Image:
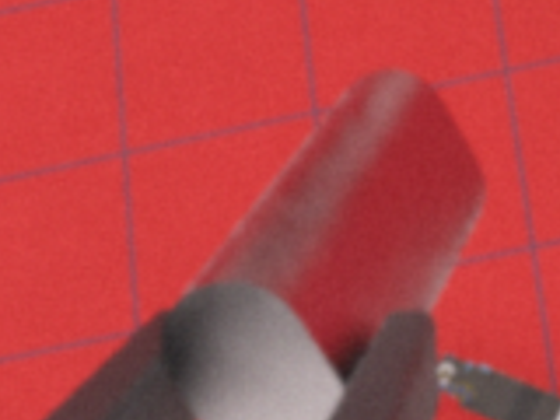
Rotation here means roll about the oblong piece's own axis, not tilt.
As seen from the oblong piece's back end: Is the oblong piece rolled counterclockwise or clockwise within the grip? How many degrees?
Counterclockwise, 28°
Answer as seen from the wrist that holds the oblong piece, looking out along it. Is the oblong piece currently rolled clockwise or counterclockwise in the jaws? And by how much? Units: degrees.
Counterclockwise, 28°
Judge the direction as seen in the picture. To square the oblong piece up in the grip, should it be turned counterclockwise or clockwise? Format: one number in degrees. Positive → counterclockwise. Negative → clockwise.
-28
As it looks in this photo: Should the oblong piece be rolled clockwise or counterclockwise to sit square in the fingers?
Clockwise
